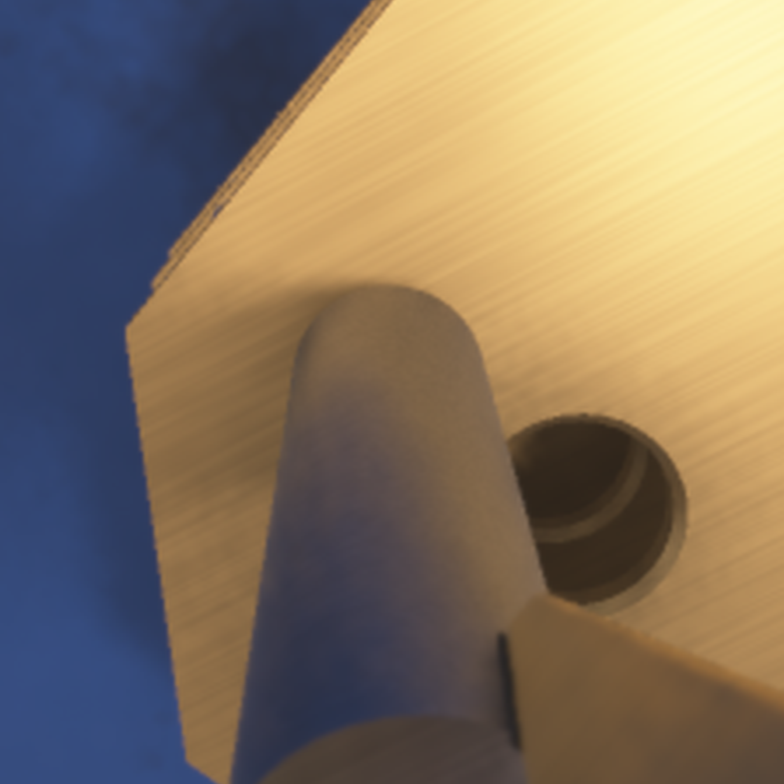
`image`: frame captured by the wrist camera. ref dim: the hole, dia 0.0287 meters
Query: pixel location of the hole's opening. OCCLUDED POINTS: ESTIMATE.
(577,519)

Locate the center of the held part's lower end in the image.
(388,377)

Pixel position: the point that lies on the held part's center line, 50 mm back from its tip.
(397,537)

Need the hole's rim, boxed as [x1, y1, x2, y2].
[477, 425, 676, 610]

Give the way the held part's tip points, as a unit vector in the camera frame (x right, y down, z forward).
[-0.01, -0.23, 0.97]

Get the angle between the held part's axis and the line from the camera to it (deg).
19°

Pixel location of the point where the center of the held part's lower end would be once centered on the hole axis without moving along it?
(579,525)

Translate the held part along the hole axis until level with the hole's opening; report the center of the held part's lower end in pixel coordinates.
(388,373)

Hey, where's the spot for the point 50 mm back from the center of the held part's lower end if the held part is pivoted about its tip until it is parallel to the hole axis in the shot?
(403,529)

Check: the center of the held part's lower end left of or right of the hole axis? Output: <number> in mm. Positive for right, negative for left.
-20.3

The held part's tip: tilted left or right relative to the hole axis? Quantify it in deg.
right, 1°

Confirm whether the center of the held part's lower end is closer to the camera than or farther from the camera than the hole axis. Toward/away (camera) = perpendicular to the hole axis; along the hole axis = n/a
closer

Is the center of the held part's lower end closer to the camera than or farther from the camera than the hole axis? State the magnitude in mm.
closer, 28.6 mm
